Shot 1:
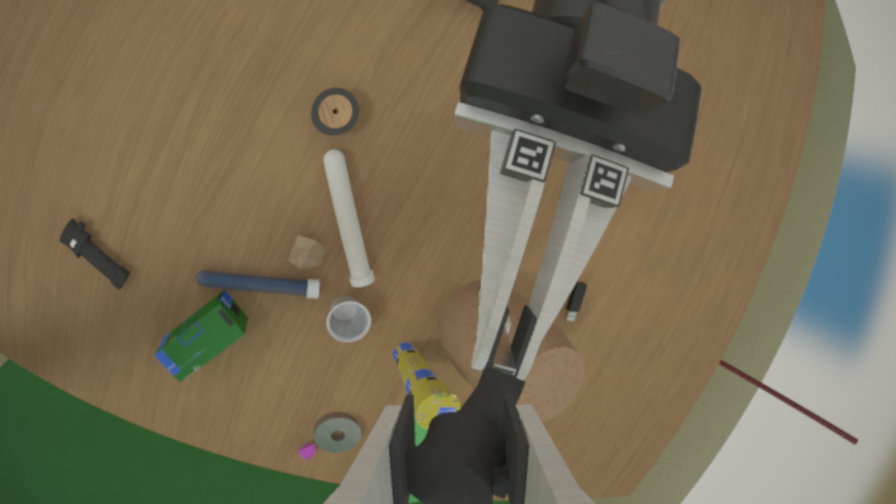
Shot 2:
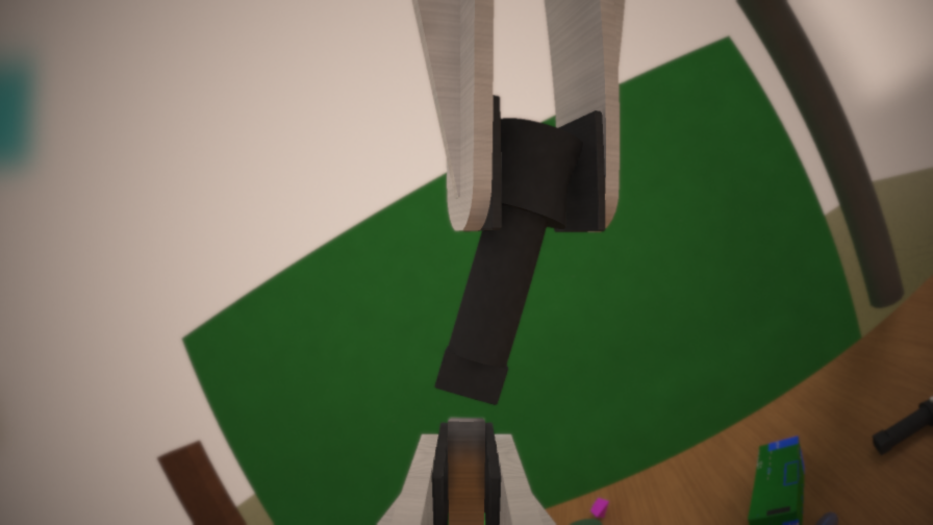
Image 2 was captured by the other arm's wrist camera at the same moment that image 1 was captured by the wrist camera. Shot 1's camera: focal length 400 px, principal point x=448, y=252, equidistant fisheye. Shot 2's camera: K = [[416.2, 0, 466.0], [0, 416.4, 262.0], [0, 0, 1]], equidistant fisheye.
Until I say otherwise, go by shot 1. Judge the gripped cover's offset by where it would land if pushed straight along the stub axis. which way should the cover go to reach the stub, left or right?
right
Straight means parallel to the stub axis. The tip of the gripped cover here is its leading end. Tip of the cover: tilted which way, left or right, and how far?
14° to the right
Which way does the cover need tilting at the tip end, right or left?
Left
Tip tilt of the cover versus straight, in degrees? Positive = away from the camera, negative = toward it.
+8°
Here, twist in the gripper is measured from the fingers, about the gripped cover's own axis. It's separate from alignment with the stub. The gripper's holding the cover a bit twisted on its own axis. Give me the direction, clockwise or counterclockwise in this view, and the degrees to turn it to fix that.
Counterclockwise, 20°
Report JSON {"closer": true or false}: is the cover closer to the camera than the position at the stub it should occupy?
{"closer": false}
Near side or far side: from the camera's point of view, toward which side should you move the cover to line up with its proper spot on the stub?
Near side
